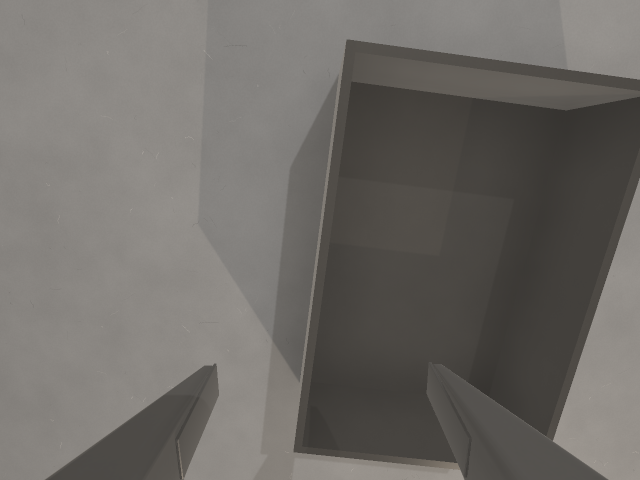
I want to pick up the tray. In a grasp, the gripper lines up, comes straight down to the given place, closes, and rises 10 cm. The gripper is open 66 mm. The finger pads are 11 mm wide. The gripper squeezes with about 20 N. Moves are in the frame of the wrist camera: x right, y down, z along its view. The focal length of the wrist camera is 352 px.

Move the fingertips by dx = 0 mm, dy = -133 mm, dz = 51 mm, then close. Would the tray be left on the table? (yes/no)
yes
